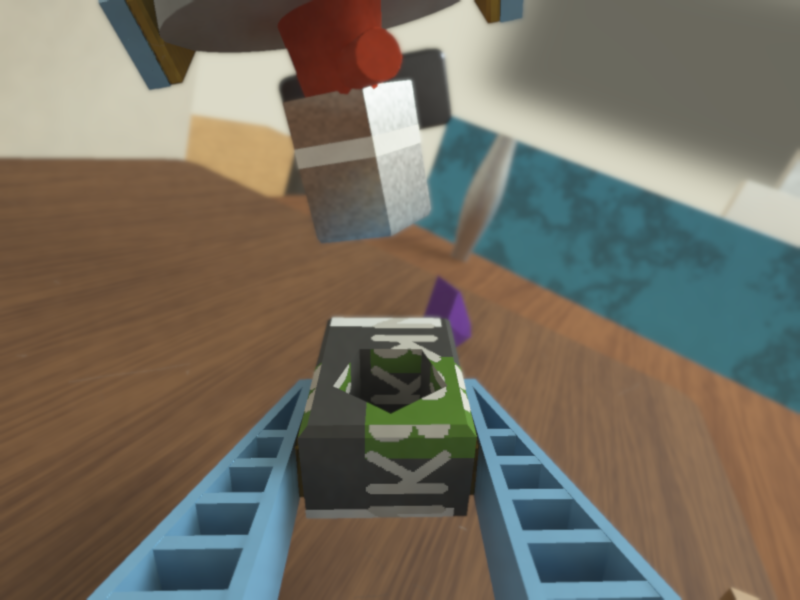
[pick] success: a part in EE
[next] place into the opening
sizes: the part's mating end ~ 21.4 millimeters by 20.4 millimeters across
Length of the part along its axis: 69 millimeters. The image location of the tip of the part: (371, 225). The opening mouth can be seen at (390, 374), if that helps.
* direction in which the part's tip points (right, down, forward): [0.17, 0.91, 0.38]
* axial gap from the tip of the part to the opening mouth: 29 mm
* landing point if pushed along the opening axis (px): (373, 359)
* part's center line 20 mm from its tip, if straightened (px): (370, 107)

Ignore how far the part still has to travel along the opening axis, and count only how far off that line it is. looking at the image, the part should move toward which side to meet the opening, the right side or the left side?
the right side

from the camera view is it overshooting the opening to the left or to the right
to the left

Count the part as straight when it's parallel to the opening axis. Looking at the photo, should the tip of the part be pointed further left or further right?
It should be pointed further left.

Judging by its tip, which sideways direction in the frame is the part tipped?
Right

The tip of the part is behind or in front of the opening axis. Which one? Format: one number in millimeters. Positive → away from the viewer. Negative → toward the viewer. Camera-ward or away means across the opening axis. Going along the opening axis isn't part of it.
+5

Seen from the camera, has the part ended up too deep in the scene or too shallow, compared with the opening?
Too deep

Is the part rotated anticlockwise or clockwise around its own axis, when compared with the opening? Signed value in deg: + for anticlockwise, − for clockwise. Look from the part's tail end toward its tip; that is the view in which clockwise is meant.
+20.0

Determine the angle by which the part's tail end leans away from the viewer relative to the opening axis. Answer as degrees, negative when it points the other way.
+4.4
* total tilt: 12.1°
